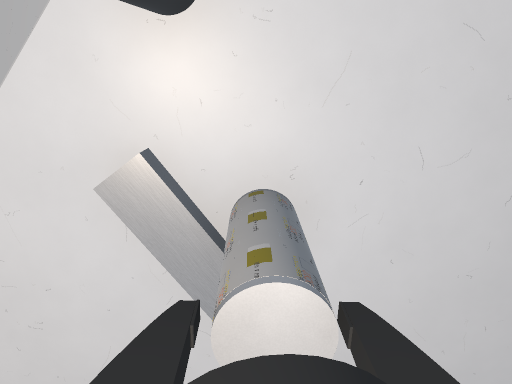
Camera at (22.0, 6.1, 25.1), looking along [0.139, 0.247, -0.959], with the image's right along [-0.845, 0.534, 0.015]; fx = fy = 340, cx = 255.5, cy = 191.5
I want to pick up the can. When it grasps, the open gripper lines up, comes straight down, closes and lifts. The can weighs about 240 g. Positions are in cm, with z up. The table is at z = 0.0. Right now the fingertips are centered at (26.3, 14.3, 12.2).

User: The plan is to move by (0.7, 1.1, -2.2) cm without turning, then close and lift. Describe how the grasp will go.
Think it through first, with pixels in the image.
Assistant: Open fingertips: (206, 305) and (324, 306)
Their height above the table: 10.0 cm
Way in: clear.
The fingers overlap it by 3.4 cm from their tips.
Width at the pads: 5.1 cm
Once gripped, the pads press on it about 5° from head-on.
Weight: about 240 g
Center of mass: (267, 261), 0.8 cm horizontally from the middle of where it's gripped
The pads can hold that.
Answer: It's held firmly, and lifts cleanly.
